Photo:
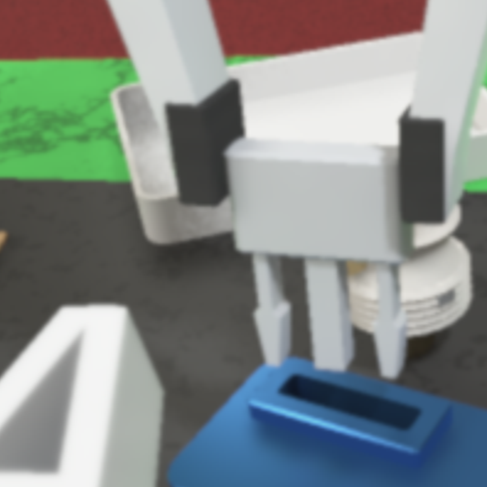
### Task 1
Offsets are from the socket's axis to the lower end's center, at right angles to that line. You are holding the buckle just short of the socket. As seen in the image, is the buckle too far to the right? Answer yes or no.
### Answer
No
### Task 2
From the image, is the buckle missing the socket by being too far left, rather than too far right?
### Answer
Yes
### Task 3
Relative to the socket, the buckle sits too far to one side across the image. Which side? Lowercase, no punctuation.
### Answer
left
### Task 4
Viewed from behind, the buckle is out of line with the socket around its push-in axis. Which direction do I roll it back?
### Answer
Clockwise
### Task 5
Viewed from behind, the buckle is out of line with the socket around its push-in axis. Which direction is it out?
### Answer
Counterclockwise
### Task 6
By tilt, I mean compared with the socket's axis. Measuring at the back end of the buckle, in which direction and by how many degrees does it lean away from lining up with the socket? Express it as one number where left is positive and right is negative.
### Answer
-2.4°
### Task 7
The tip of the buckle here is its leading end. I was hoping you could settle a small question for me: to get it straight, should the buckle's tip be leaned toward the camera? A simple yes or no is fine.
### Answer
No
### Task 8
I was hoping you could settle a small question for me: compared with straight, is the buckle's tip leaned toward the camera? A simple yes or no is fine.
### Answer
Yes
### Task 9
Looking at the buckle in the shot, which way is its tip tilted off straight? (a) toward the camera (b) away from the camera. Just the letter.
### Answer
a
